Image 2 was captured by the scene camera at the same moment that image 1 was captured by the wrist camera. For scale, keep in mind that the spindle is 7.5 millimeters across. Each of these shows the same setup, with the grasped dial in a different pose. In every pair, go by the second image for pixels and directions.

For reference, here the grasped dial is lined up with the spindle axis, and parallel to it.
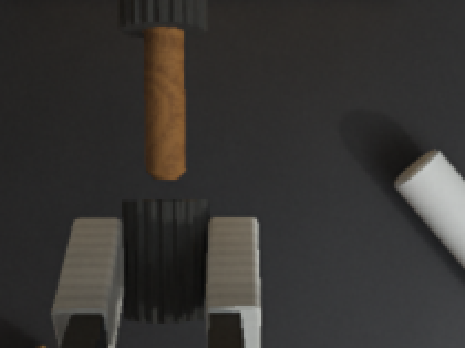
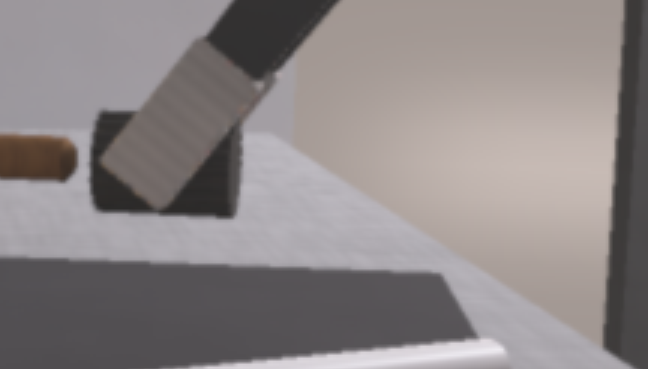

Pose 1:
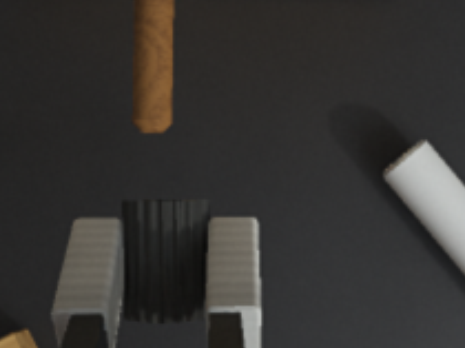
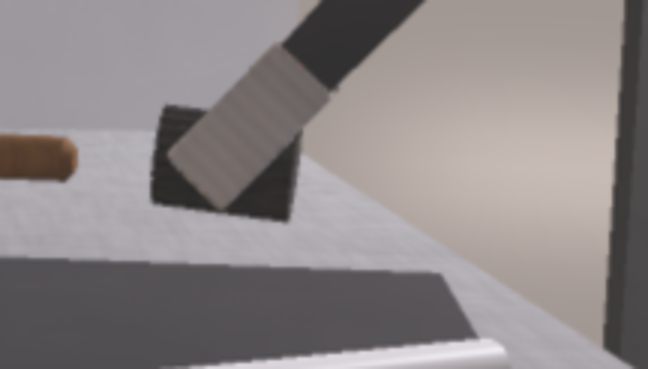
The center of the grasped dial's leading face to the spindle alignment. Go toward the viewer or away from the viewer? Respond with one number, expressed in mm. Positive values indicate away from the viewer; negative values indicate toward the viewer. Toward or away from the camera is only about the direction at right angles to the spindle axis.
-2.9
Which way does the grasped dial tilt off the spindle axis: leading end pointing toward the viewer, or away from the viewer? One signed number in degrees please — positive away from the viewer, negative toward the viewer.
-2
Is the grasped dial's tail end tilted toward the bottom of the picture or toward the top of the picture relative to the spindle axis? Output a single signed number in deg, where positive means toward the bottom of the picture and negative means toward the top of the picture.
5
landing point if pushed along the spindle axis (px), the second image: x=79, y=150
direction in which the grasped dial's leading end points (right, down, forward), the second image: [-0.98, -0.14, 0.12]

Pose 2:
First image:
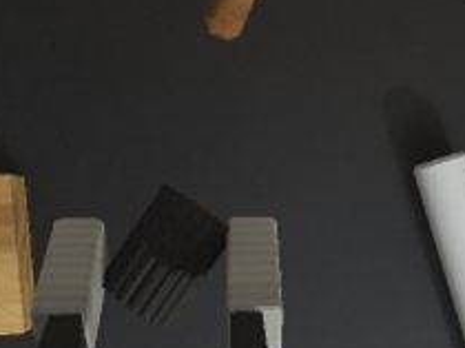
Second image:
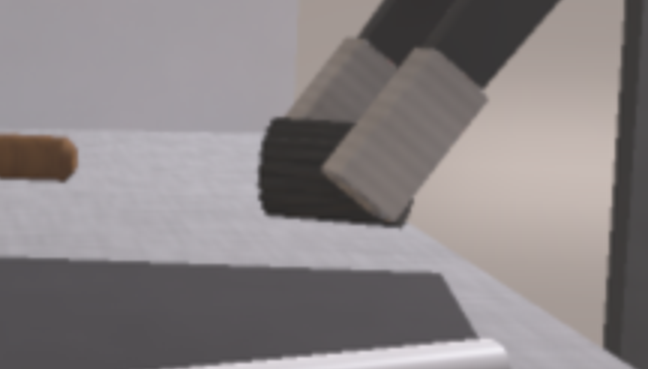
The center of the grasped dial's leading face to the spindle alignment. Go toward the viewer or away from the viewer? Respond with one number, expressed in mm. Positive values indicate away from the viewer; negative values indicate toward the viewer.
-9.7
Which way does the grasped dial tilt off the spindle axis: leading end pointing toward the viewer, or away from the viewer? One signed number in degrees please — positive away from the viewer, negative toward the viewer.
11
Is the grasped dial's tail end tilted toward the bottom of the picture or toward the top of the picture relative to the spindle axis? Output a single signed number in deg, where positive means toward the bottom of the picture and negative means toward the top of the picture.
2
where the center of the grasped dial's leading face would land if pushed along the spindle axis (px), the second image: x=87, y=158
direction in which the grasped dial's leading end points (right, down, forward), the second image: [-0.93, -0.09, 0.35]

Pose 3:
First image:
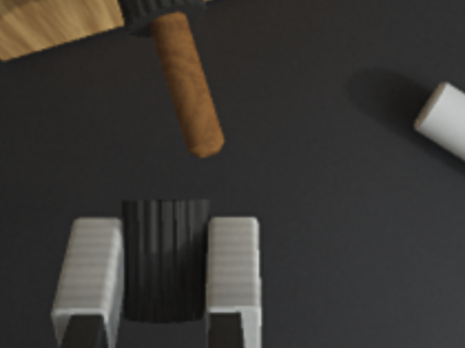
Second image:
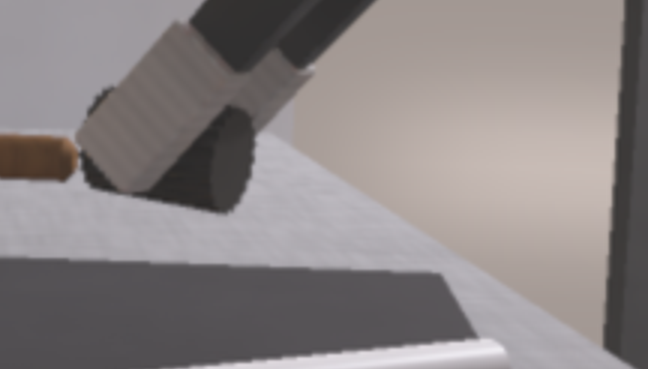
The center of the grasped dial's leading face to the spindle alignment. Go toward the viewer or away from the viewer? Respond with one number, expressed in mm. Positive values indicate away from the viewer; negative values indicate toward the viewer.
10.7
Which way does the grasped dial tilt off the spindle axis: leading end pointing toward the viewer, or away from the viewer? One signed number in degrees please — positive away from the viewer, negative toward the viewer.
16
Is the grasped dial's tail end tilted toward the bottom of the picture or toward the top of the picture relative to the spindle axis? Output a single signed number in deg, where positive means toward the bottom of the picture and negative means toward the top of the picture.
7
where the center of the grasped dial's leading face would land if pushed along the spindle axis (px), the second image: x=62, y=136
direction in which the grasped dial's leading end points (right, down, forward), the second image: [-0.89, -0.18, 0.42]

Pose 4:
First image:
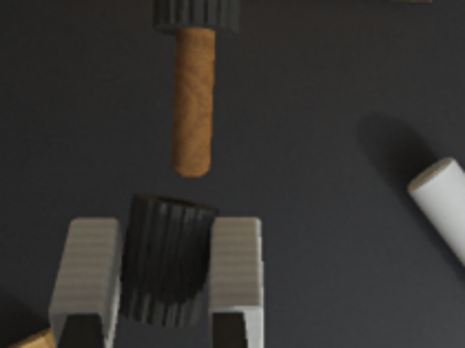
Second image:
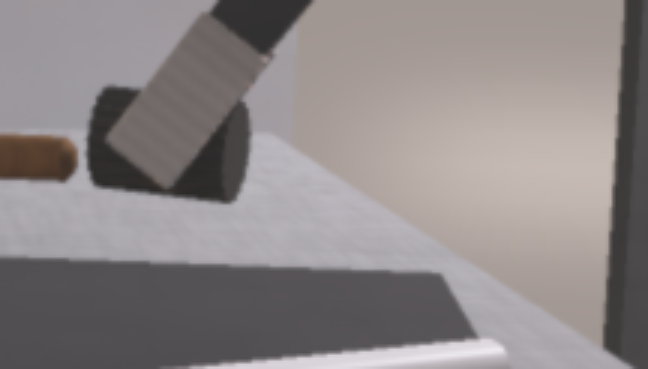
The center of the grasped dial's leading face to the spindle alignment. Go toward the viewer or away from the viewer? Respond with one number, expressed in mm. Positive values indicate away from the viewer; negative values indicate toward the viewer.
2.5
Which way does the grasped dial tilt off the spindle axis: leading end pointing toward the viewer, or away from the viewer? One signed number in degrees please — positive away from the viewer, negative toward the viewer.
8
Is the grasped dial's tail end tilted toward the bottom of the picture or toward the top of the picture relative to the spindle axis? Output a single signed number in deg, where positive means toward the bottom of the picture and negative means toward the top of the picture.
4
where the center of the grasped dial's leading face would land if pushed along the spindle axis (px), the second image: x=73, y=135
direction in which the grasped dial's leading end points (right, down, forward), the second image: [-0.95, -0.13, 0.29]

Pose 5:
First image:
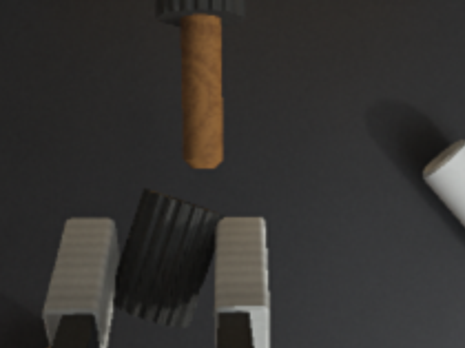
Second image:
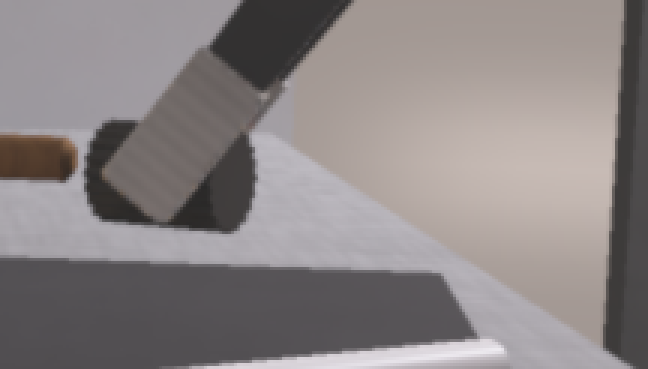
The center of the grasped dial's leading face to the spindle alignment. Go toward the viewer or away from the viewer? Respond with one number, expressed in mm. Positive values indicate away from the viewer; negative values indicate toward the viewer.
3.4
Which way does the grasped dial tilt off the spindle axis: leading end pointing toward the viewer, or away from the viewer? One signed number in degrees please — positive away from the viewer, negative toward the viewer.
19
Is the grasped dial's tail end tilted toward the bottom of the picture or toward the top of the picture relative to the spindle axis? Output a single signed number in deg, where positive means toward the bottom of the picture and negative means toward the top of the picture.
2
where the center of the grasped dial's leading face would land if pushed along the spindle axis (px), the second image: x=70, y=168
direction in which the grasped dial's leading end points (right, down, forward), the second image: [-0.87, -0.09, 0.48]
